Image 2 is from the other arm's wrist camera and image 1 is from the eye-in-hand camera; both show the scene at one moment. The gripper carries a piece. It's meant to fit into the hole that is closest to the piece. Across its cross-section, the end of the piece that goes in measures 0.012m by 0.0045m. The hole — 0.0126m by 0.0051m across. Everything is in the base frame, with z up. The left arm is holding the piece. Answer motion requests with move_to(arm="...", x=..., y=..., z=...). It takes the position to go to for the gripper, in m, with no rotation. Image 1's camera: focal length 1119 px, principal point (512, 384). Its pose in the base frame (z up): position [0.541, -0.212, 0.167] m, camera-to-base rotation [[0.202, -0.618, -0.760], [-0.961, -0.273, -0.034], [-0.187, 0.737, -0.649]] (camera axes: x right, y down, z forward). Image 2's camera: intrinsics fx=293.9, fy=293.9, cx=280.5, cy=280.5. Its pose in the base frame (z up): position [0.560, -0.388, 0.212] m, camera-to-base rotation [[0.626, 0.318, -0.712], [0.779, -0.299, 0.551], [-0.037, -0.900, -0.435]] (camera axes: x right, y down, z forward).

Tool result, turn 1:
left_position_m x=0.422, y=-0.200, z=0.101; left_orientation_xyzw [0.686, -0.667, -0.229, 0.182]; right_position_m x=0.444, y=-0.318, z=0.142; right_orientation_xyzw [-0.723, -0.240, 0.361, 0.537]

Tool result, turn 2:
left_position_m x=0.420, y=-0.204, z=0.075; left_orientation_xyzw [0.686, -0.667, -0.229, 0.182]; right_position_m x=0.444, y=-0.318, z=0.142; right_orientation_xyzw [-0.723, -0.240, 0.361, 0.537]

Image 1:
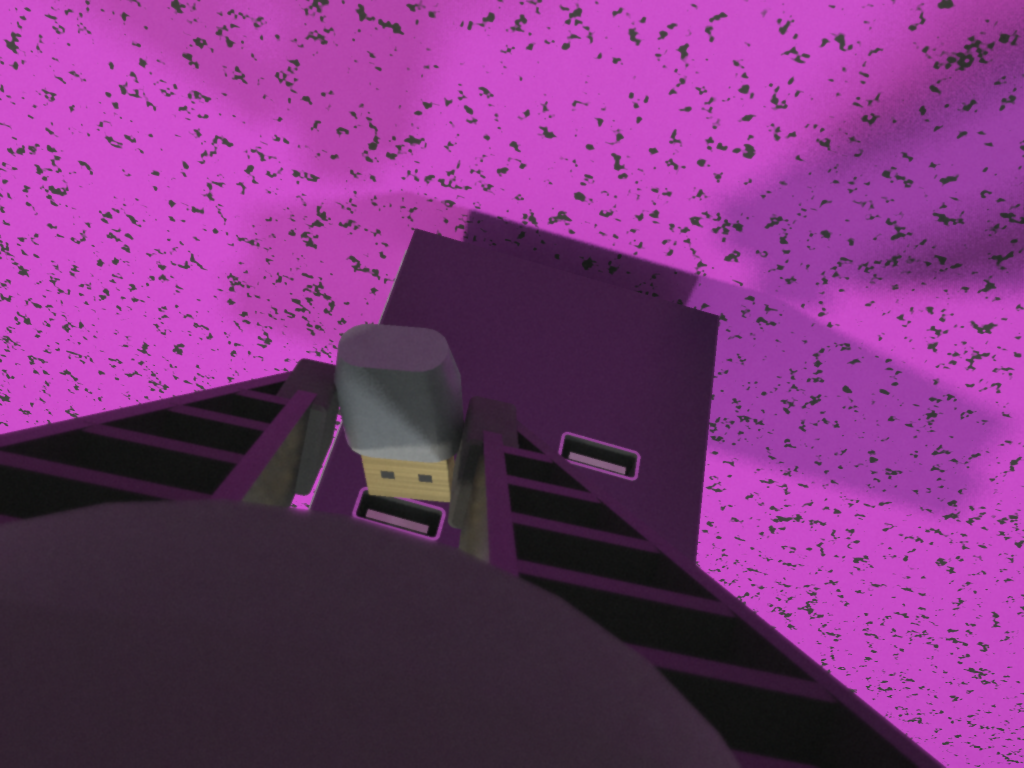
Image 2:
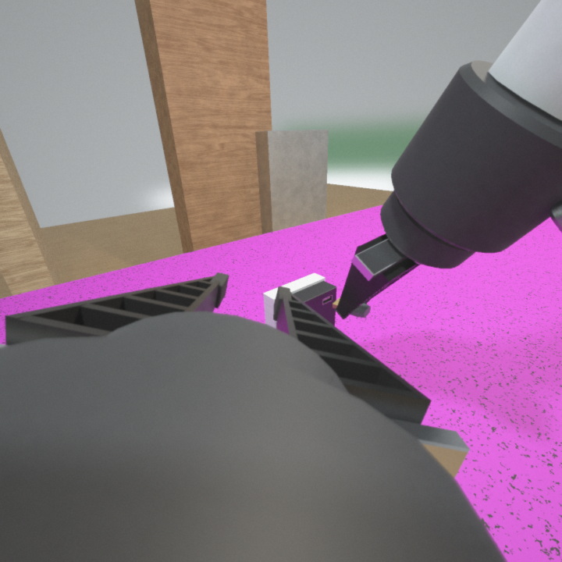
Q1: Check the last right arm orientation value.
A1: [-0.723, -0.240, 0.361, 0.537]
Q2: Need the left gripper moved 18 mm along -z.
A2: move_to(arm="left", x=0.420, y=-0.204, z=0.057)
